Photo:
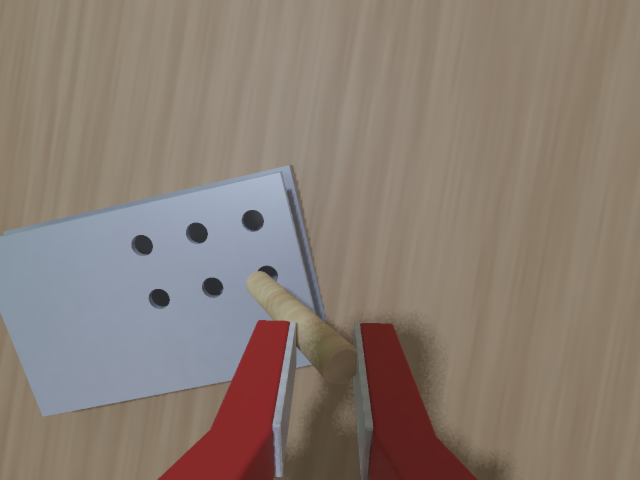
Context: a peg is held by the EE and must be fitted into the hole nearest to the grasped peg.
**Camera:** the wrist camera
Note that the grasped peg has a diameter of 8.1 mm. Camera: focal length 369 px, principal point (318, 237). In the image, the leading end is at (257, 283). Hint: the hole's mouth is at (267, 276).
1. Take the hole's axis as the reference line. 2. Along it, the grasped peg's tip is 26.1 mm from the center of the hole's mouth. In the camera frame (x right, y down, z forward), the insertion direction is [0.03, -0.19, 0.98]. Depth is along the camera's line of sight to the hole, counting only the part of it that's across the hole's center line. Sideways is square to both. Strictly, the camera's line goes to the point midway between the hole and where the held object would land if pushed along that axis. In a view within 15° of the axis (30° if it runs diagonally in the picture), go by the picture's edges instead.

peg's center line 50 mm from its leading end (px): (330, 353)
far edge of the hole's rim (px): (262, 285)
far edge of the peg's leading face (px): (253, 292)
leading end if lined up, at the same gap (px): (253, 299)
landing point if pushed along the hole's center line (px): (270, 262)
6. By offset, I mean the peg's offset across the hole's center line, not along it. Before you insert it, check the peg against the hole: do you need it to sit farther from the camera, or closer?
Farther
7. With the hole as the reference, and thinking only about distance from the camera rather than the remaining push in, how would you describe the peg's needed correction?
Further from the camera
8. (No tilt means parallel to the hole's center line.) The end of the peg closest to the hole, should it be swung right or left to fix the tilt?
It should be swung right.
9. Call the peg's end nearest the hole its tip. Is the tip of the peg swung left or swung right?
It's swung left.
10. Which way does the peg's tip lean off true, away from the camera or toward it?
Away
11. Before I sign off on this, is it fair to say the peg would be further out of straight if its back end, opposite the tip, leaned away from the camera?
No
